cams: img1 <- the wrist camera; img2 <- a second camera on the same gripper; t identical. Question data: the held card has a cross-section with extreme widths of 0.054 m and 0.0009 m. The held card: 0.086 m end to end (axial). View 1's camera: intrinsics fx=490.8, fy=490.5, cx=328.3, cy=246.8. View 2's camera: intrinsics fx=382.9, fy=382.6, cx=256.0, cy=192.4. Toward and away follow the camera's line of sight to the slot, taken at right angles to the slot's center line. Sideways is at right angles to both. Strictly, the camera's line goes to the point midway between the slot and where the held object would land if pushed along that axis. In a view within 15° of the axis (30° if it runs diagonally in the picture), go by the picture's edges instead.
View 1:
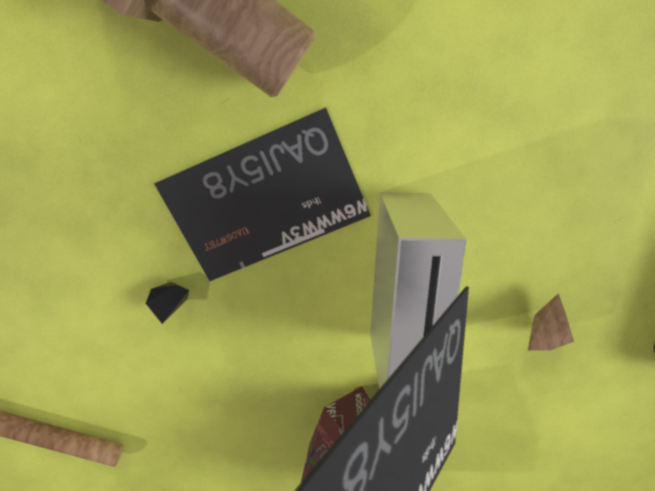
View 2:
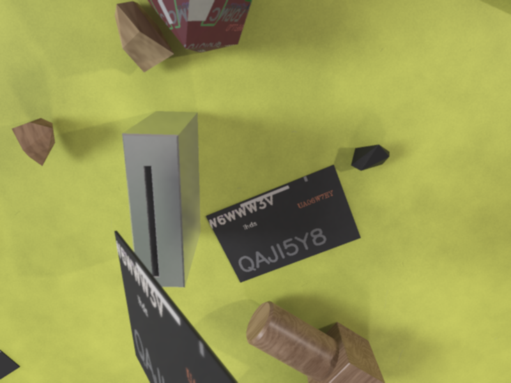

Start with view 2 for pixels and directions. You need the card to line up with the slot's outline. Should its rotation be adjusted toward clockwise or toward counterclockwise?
It should be adjusted toward clockwise.
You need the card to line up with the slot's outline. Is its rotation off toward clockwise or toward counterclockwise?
It's off toward counterclockwise.
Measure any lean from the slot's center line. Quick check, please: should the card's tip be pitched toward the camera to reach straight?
Yes
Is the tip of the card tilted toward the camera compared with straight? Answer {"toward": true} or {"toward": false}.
{"toward": false}
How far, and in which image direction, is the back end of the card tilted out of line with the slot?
28° to the right
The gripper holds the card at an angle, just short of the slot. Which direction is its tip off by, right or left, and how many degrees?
Left, 28 degrees
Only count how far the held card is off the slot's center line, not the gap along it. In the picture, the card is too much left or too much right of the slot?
Too much right
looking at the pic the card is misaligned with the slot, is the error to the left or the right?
to the right
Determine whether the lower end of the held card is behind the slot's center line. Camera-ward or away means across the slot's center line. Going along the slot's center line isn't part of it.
Yes
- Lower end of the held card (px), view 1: [460, 370]
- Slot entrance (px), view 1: [428, 325]
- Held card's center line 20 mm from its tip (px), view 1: [434, 410]
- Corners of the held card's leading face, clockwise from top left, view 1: [465, 290], [469, 291], [455, 439], [453, 438]
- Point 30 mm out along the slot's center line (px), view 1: [447, 374]
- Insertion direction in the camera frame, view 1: [-0.01, -0.36, 0.93]
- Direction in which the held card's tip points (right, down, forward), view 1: [0.54, -0.33, 0.77]
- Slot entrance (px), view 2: [151, 224]
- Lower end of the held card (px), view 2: [126, 296]
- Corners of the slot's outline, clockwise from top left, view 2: [143, 166], [151, 166], [159, 276], [152, 276]
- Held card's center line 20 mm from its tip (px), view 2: [144, 325]
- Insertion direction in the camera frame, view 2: [-0.01, -0.36, 0.93]
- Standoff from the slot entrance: 41 mm
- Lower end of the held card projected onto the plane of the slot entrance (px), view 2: [153, 243]
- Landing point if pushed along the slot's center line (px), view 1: [431, 302]
